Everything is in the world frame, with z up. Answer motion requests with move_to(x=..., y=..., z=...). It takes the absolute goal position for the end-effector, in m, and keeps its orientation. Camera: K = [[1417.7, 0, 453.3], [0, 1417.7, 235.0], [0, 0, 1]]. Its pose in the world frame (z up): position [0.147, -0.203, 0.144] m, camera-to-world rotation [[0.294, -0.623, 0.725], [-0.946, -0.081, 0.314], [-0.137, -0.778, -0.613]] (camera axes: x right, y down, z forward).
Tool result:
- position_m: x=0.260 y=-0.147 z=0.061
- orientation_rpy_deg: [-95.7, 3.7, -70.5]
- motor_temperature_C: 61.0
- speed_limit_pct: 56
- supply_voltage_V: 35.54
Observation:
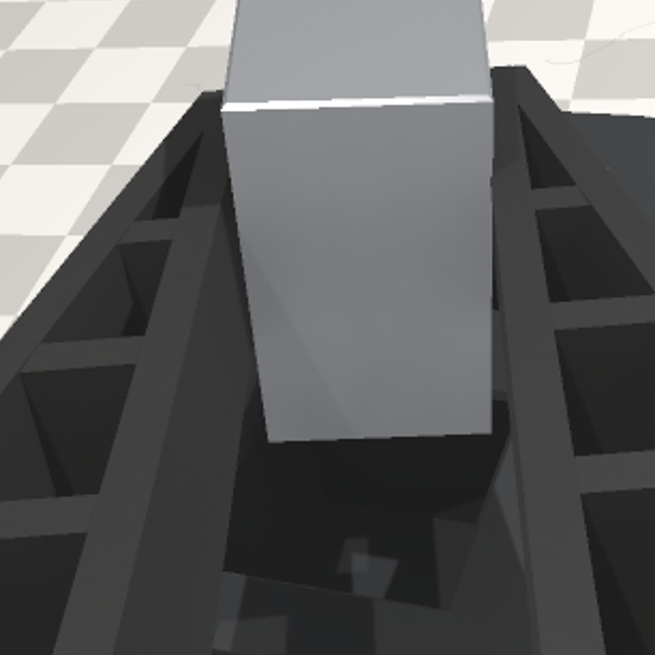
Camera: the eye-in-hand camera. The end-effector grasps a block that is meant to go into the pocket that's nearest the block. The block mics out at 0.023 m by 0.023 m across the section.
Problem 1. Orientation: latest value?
[-95.7, 3.7, -70.5]
